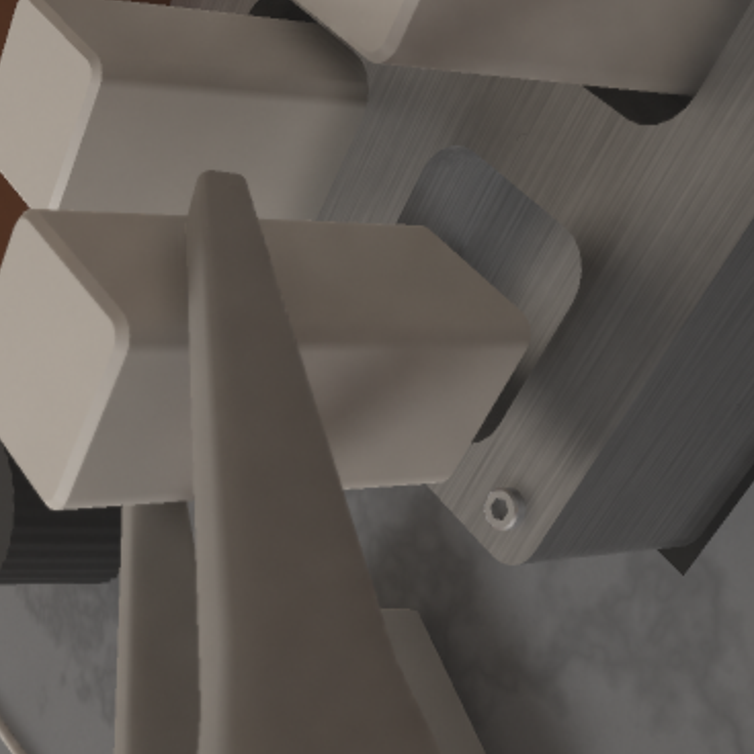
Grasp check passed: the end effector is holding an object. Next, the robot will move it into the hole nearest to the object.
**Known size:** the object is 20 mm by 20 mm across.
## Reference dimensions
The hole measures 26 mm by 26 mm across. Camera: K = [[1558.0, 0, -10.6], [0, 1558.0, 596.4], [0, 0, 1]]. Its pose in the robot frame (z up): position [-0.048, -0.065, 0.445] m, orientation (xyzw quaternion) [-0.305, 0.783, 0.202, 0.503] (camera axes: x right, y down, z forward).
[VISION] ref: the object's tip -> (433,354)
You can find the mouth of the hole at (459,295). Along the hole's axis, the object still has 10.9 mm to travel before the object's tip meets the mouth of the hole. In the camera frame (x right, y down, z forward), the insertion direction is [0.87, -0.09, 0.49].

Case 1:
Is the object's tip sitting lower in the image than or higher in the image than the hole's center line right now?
lower

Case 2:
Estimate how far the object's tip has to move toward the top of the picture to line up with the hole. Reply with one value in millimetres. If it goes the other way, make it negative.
6.1

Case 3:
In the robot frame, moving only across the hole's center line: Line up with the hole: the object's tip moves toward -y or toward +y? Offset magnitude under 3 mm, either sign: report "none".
none

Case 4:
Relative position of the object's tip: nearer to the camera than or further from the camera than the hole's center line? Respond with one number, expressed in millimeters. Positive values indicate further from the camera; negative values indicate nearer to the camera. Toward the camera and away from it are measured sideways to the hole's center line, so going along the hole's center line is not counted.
-7.2

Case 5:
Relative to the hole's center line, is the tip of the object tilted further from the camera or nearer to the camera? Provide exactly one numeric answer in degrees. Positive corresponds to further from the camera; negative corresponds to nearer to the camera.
1

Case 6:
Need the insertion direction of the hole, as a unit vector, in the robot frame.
[0.12, 0.00, -0.99]

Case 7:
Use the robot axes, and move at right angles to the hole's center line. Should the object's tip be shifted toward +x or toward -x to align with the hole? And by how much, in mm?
9.3 mm +x

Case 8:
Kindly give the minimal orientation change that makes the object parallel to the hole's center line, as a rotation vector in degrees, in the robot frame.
[-1, 1, 0]

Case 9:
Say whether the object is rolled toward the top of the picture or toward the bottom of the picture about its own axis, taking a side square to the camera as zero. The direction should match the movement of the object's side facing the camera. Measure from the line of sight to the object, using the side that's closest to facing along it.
down

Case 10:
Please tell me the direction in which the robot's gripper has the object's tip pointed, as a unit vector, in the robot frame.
[0.13, 0.01, -0.99]
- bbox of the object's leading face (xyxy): [344, 227, 535, 481]
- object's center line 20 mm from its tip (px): (283,356)
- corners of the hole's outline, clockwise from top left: (443,126), (599,256), (476,464), (344,328)
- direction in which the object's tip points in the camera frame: [0.86, -0.09, 0.50]
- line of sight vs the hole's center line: 44°
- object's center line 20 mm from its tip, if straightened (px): (281,357)
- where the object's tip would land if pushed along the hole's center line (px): (508,353)
